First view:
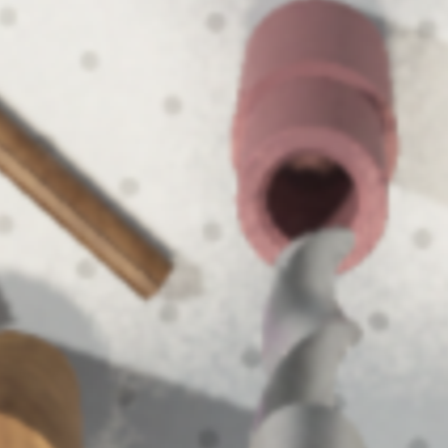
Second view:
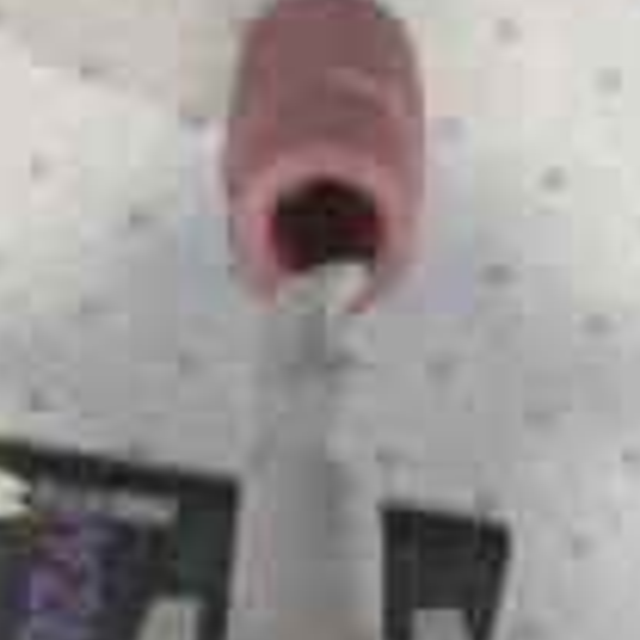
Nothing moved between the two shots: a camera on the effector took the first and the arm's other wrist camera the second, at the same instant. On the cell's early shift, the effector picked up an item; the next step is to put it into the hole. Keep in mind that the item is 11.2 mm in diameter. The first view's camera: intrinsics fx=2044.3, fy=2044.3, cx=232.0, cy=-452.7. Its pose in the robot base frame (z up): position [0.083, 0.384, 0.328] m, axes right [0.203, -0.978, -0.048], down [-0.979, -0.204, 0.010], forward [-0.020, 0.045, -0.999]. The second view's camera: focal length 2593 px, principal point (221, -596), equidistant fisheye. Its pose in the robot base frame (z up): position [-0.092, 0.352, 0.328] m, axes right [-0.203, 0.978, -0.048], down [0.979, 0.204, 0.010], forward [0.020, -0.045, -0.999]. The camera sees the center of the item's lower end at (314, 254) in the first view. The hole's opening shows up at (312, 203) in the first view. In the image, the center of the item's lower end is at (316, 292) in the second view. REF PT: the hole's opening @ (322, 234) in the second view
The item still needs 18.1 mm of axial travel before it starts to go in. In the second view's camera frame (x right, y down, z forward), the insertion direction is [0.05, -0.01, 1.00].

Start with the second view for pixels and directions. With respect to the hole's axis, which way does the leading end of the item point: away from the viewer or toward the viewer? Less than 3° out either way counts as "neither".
neither

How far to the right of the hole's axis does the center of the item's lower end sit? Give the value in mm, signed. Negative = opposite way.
0
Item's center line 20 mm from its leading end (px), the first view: (312, 319)
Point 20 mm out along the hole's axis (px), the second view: (320, 299)
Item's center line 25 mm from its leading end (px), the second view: (313, 384)
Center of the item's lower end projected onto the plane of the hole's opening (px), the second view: (319, 233)
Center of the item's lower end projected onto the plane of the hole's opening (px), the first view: (315, 204)
